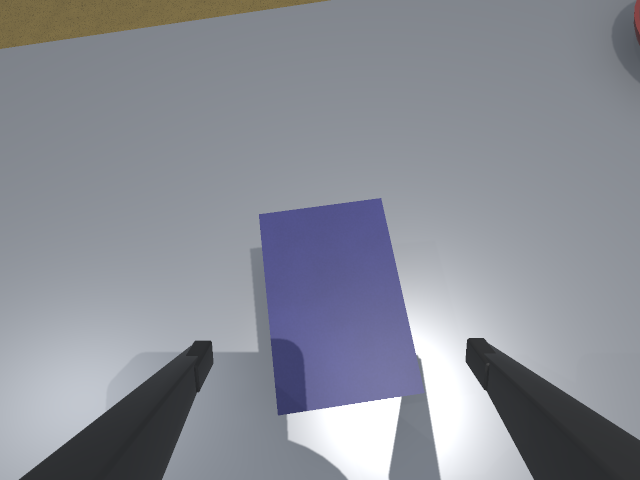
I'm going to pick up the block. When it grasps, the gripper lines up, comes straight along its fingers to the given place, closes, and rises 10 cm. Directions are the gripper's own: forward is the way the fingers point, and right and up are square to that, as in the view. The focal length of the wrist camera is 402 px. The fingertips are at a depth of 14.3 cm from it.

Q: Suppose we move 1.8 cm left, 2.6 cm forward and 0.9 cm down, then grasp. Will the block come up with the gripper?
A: No.
